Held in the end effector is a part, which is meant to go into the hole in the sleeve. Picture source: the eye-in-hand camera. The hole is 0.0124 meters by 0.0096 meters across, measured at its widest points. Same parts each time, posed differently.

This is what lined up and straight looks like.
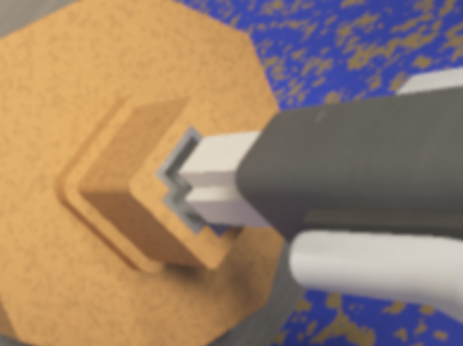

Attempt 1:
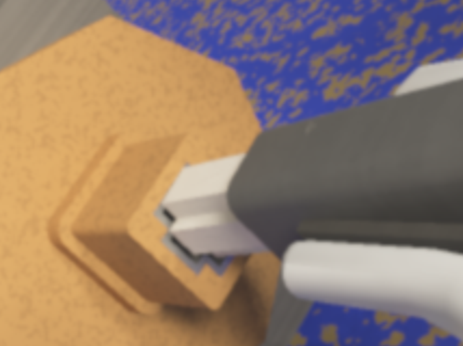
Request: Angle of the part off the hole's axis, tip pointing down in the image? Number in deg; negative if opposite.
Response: +4

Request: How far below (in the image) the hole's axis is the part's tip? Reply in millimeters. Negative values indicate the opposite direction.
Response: -1

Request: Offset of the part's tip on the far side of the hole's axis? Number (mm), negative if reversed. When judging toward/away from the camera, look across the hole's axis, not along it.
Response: -1
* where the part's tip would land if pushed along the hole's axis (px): (196, 212)

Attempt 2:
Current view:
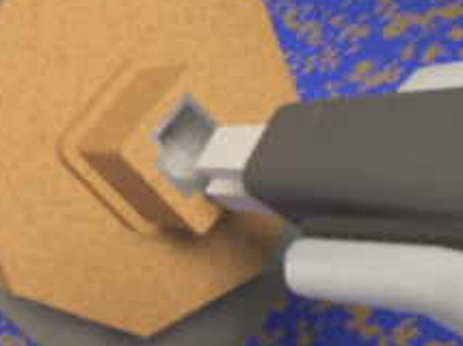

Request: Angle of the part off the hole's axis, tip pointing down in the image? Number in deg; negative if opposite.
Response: +1

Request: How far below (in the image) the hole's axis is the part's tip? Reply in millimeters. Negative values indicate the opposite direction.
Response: +3

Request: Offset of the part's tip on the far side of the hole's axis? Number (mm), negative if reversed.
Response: +3
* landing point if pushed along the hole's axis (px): (217, 166)
